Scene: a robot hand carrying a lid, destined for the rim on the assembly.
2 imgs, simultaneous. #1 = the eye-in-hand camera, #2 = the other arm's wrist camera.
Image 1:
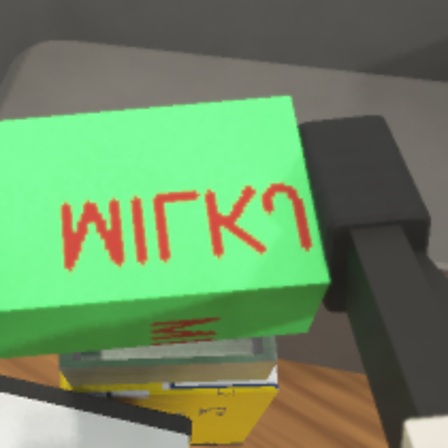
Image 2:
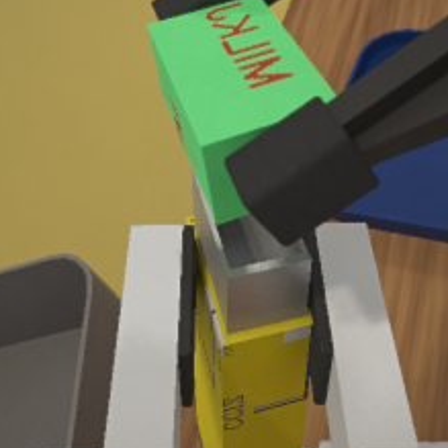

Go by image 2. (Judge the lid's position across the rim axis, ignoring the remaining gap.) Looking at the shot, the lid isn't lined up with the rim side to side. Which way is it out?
Left
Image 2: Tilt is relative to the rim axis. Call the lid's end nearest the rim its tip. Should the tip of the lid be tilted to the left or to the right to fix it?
The tip should be tilted to the left.
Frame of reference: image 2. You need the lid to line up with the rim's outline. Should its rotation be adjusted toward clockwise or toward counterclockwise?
It should be adjusted toward clockwise.
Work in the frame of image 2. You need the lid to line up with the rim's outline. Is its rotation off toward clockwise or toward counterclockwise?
It's off toward counterclockwise.
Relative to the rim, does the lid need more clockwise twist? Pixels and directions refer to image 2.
Yes.
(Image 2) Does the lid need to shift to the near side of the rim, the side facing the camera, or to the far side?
far
